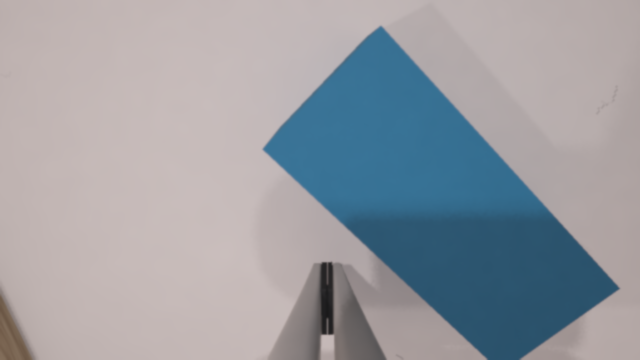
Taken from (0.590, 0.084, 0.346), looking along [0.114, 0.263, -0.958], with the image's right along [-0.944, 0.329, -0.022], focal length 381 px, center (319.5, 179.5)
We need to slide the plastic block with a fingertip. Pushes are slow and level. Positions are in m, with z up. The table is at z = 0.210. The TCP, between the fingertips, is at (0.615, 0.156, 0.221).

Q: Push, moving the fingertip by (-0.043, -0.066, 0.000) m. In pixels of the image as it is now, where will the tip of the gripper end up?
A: (390, 66)

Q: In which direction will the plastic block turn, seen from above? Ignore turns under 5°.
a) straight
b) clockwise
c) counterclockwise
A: b
